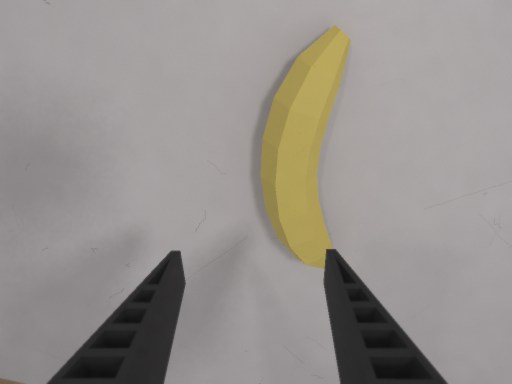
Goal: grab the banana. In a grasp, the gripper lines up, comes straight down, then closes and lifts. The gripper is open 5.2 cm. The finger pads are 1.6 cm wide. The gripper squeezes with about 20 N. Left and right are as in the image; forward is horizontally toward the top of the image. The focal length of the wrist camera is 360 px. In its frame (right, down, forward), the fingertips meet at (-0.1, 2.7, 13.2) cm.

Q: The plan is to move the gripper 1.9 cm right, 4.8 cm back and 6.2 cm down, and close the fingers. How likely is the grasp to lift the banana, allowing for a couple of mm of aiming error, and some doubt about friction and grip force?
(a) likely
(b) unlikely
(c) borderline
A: c
